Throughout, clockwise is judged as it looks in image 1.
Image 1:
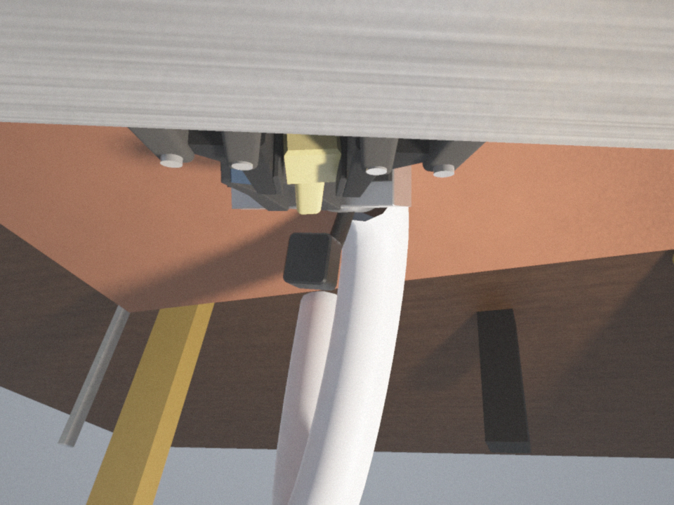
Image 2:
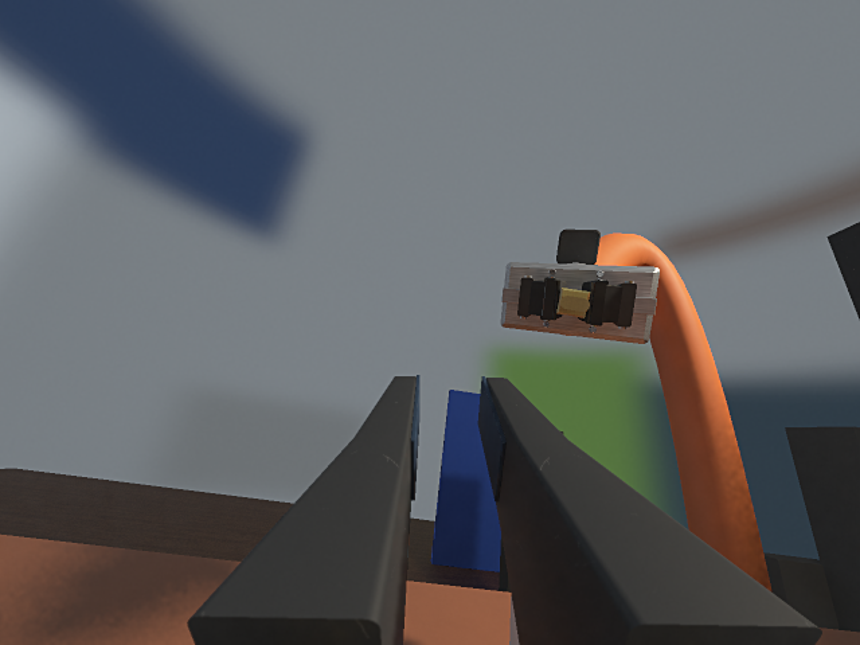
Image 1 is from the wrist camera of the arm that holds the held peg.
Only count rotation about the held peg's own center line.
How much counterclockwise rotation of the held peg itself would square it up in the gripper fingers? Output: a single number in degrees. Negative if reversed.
-5
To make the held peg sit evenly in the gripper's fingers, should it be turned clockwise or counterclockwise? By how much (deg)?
5° clockwise
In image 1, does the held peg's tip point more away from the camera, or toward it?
away
